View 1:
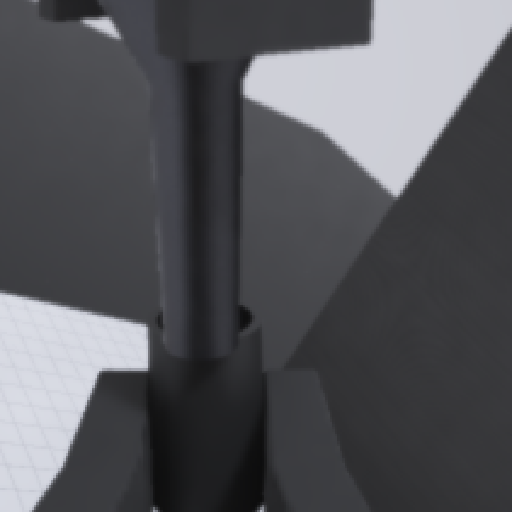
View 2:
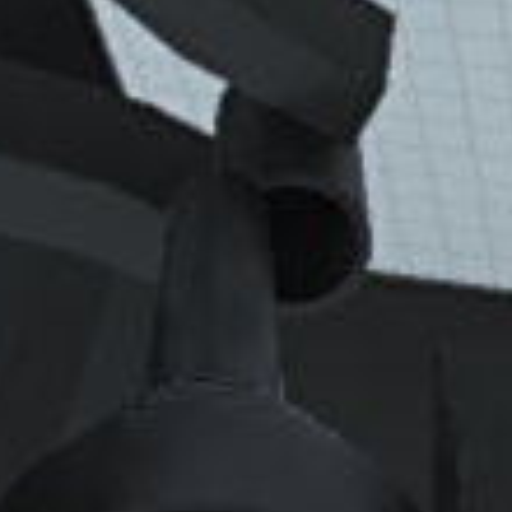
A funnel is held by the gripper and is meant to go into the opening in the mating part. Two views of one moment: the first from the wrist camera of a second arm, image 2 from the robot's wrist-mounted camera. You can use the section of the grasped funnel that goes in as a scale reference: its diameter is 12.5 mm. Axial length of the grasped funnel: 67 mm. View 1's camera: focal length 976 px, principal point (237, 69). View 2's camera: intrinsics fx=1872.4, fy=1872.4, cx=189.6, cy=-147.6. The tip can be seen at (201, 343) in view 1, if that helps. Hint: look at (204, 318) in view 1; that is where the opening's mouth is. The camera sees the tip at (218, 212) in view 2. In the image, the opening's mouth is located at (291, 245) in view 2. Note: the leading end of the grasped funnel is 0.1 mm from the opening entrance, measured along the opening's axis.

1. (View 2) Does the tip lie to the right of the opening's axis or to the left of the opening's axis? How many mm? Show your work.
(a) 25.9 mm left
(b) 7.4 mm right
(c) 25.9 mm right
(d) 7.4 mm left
Tip at (218, 212), opening at (291, 245)
Gap along the axis ≈ 0.1 mm
Pushed straight in, it lands at (218, 211)
Its miss has a component of 73.0 px left
Scale that way ≈ 9.81 px/mm
Offset = 73.0 / 9.81 = 7.4 mm
Answer: d
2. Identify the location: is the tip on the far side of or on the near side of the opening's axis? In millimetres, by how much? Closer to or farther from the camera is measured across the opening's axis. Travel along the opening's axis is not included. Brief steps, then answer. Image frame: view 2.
View 2: tip at (218, 212), opening at (291, 245)
View 1: tip at (201, 343), opening at (204, 318)
Let g be the gap along the axis, d the offset away from view 2's camera, and s the offset to the right in view 2
s ≈ -7.4 mm
In view 2 it looks -3.6 mm out along the axis: 0.52 g + 0.86 d + 0.03 s = -3.6
In view 1 it looks -3.2 mm out along the axis: 0.92 g + 0.17 d + 0.36 s = -3.2
Solving: g = 0.2 mm, d = -4.0 mm
Answer: 4.0 mm to the near side
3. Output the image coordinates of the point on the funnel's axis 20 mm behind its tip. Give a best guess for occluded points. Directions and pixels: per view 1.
(198, 199)
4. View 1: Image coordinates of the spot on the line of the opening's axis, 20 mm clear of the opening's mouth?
(201, 182)
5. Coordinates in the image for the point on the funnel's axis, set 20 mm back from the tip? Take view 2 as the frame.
(215, 324)
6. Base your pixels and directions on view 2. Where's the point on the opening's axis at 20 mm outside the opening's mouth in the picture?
(297, 360)
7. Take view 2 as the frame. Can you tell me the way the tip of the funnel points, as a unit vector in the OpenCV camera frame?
[0.03, -0.33, 0.94]
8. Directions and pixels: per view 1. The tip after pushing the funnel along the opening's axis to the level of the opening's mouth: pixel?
(201, 344)
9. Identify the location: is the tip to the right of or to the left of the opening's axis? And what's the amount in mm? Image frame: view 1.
0.5 mm left
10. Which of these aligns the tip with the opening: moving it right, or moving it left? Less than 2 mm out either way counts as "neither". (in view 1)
neither
